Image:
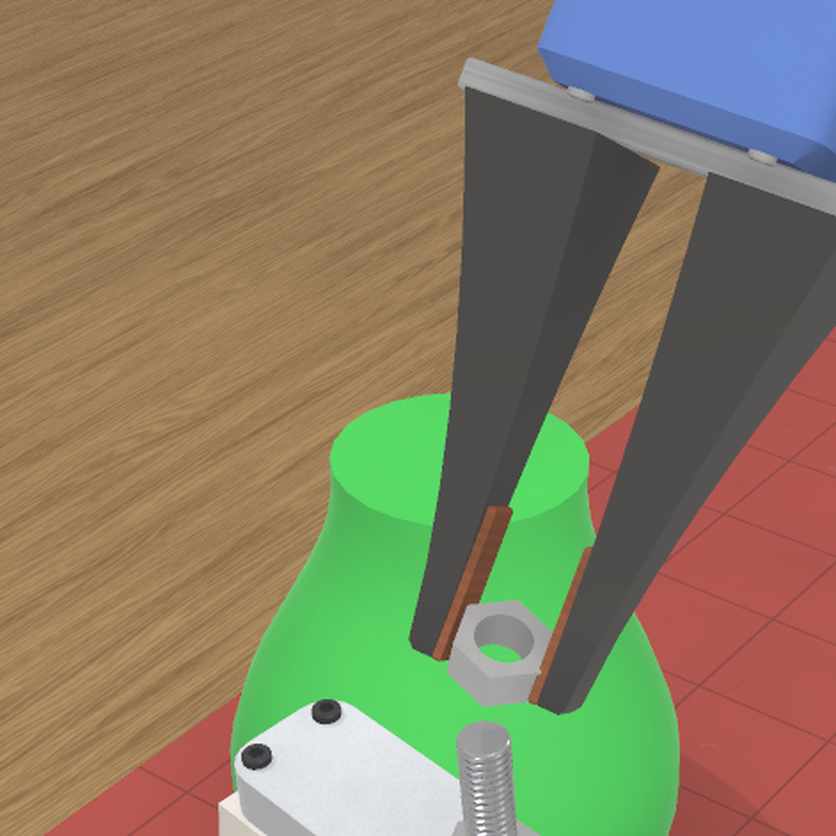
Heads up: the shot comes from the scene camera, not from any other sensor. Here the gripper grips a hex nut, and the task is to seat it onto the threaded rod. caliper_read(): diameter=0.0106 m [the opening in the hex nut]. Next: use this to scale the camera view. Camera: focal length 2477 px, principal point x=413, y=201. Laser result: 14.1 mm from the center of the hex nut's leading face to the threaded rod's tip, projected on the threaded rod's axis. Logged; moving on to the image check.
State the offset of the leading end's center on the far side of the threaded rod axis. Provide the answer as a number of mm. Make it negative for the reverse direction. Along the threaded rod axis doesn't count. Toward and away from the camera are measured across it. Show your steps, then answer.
Leading end at x=496, y=668, threaded rod at x=483, y=737
Gap along the axis ≈ 14.1 mm
Pushed straight on, it lands at x=501, y=729
Its miss has a component of 6.7 px away from the camera
Scale that way ≈ 3.77 px/mm
Offset = 6.7 / 3.77 = 1.8 mm
Final answer: 1.8

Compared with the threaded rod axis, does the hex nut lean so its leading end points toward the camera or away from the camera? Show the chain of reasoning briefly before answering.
Leading end at x=496, y=668
10 mm back along its center line: x=505, y=632
If it were straight, that would be at x=493, y=623
The difference has a component of 7.9 px toward the camera
At about 3.66 px/mm, that's 7.9 / 3.66 = 2.2 mm
Its back end leans asin(2.2 / 10) = 13° that way, so its leading end points away from the camera
Final answer: Away

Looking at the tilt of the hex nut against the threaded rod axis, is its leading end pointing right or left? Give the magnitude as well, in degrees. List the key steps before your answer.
Leading end at x=496, y=668
10 mm back along its center line: x=505, y=632
If it were straight, that would be at x=493, y=623
The difference has a component of 11.4 px right
At about 5.74 px/mm, that's 11.4 / 5.74 = 2.0 mm
Its back end leans asin(2.0 / 10) = 12° that way, so its leading end points left
Final answer: 12° left

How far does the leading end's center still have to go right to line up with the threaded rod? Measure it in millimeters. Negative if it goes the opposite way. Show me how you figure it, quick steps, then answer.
Leading end at x=496, y=668, threaded rod at x=483, y=737
Gap along the axis ≈ 14.1 mm
Pushed straight on, it lands at x=501, y=729
Its miss has a component of 18.4 px right
Scale that way ≈ 5.58 px/mm
Offset = 18.4 / 5.58 = 3.3 mm
Final answer: -3.3

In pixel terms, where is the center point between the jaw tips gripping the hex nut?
x=491, y=680

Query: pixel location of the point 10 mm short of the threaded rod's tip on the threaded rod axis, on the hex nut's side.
x=479, y=694

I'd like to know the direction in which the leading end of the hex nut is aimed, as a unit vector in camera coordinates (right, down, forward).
[-0.13, 0.74, 0.66]

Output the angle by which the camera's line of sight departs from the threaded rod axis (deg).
49

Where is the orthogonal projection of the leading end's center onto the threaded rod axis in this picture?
x=478, y=676
